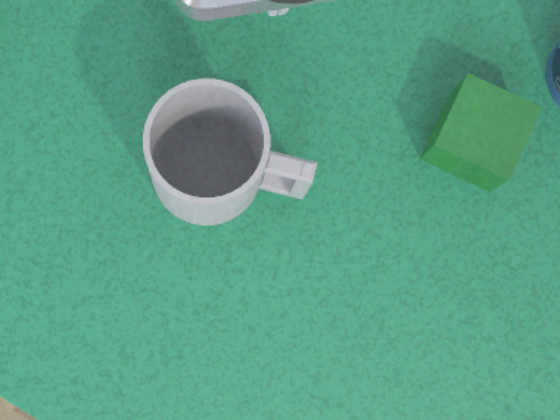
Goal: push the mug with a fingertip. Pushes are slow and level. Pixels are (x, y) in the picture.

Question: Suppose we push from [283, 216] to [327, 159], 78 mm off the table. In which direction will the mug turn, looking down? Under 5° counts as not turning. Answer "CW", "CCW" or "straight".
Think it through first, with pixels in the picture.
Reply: In the picture, it goes mostly up.
The center of mass is at [217, 161]. Projected to the push's height, it's at [217, 151].
The push's line passes right of the center of mass.
Pushing up, right of the center of mass, turns it counterclockwise.
Answer: CCW
